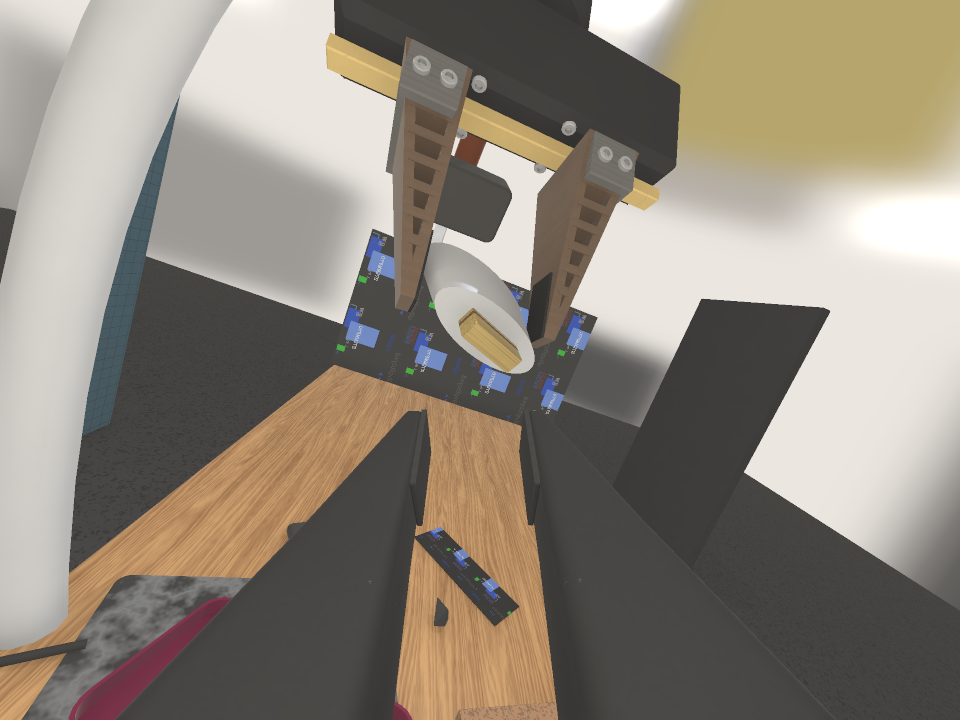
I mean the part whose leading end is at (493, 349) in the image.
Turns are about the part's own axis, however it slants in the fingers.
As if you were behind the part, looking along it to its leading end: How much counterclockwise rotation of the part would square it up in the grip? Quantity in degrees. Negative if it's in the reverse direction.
-26

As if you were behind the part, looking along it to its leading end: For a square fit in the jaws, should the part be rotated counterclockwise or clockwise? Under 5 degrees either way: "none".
clockwise

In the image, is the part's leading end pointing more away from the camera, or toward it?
toward

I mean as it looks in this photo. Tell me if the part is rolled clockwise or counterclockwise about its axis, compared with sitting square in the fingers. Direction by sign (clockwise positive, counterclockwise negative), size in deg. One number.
26

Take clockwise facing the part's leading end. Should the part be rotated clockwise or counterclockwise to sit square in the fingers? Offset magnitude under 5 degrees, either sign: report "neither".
counterclockwise
